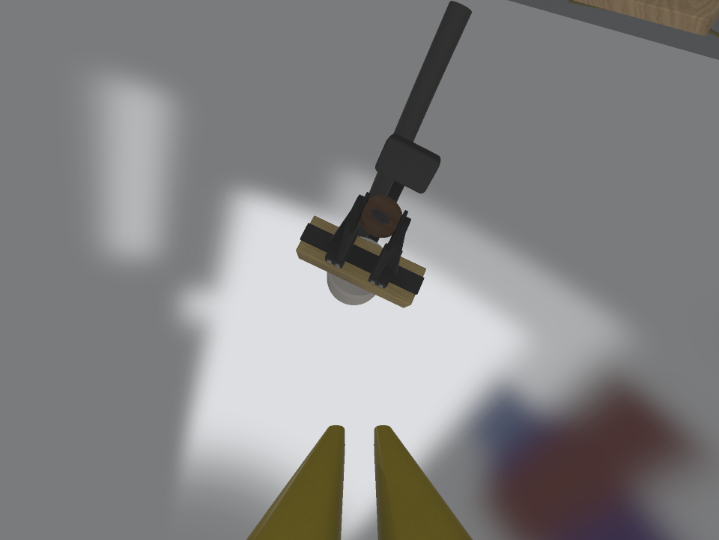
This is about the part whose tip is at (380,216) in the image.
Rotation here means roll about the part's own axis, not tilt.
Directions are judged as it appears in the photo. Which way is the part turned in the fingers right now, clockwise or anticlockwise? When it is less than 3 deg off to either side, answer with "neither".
Clockwise
